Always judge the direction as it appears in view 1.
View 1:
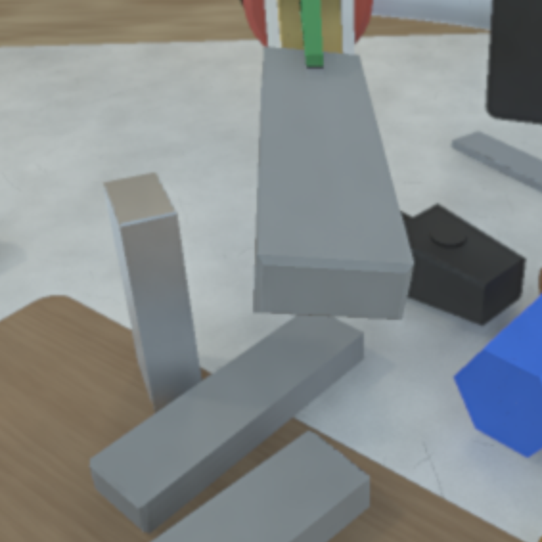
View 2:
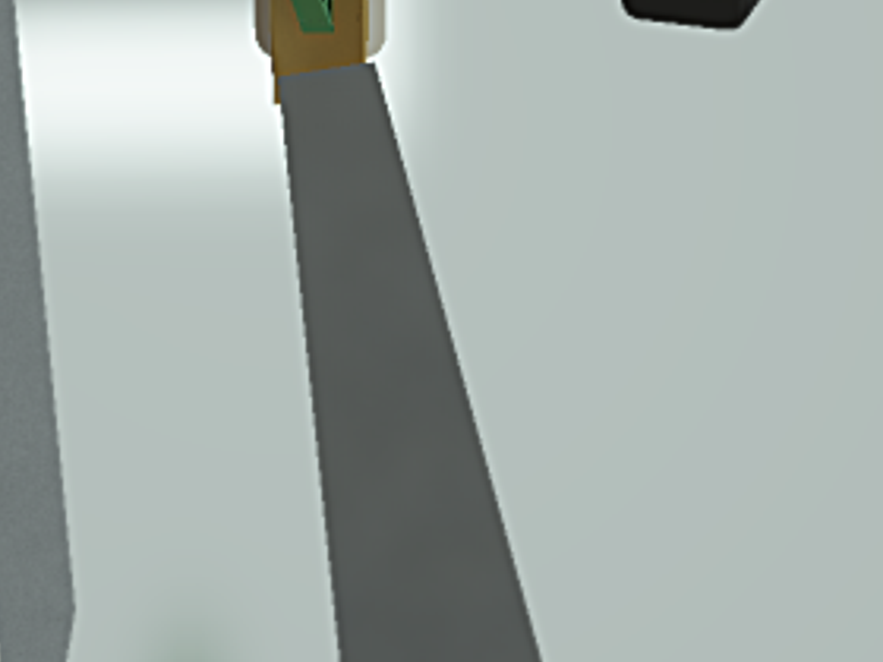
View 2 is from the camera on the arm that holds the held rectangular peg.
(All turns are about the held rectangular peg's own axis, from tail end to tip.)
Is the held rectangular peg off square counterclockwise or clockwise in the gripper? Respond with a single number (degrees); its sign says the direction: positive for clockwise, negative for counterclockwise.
+9

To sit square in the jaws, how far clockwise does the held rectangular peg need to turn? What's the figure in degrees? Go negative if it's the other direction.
-9
